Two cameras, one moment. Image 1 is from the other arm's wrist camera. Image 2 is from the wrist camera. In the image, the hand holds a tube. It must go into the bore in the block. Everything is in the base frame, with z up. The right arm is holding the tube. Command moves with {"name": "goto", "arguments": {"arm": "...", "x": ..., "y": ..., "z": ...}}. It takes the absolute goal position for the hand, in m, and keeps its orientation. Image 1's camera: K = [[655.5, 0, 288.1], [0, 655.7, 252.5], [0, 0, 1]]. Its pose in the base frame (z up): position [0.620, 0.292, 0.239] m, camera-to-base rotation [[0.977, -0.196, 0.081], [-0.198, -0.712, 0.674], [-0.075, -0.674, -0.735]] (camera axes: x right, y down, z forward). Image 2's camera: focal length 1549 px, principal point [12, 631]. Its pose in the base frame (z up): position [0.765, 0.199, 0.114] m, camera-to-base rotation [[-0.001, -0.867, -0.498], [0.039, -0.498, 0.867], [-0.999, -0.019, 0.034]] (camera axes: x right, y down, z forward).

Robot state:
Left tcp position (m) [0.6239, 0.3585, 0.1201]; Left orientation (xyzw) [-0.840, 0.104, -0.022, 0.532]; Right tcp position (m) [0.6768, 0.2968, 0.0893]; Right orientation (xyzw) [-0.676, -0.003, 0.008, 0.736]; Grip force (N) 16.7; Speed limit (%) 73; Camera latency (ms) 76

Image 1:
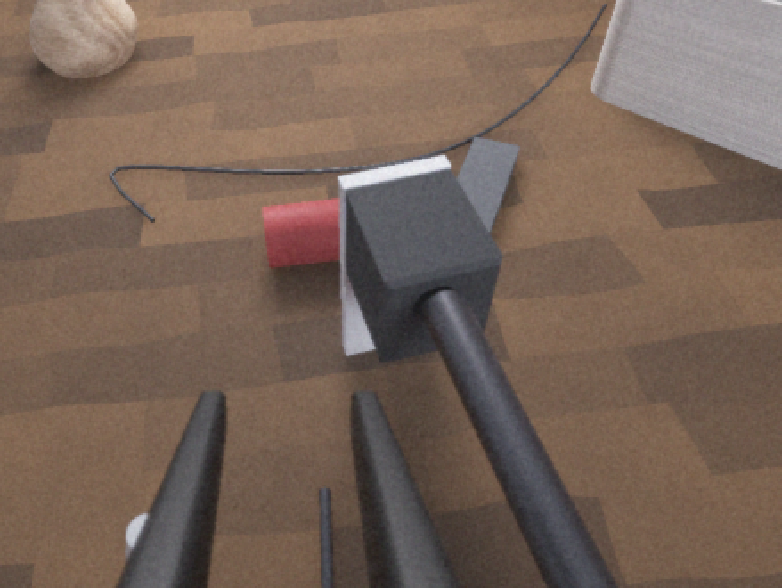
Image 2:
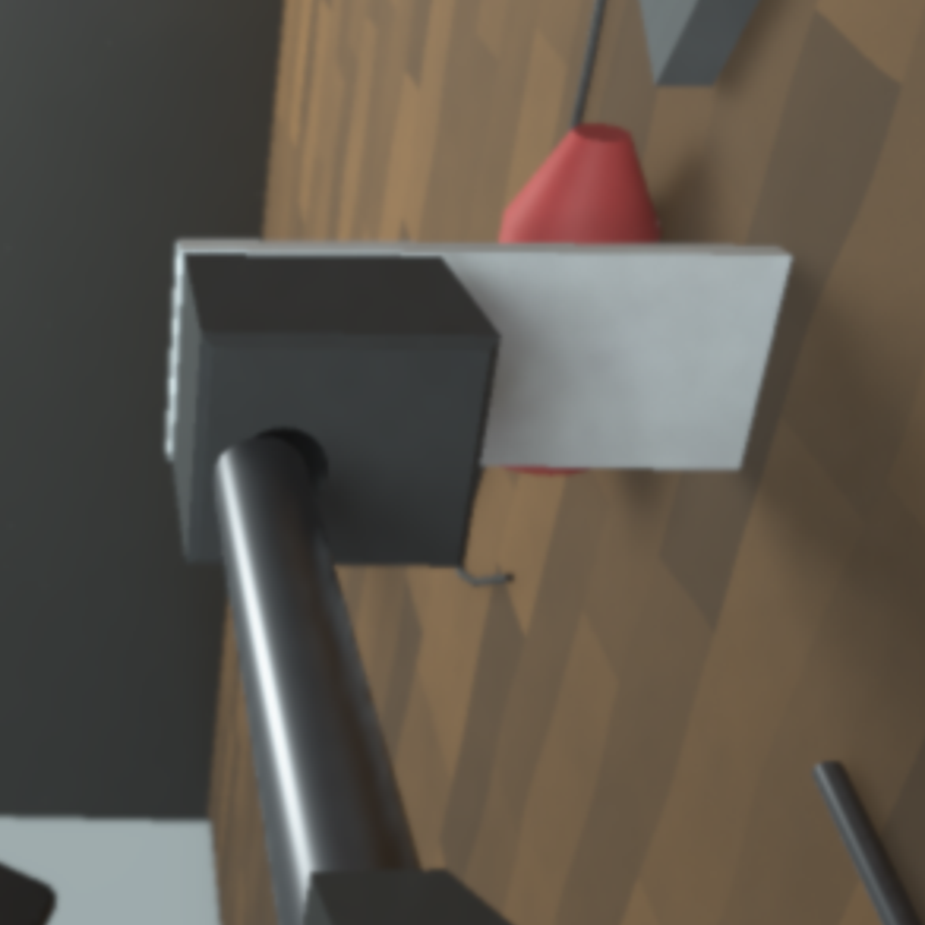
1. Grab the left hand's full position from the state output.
[0.6239, 0.3585, 0.1201]
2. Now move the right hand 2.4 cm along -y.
{"name": "goto", "arguments": {"arm": "right", "x": 0.6768, "y": 0.2728, "z": 0.0893}}
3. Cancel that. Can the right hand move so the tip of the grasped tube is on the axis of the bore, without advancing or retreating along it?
{"name": "goto", "arguments": {"arm": "right", "x": 0.6765, "y": 0.2968, "z": 0.0860}}
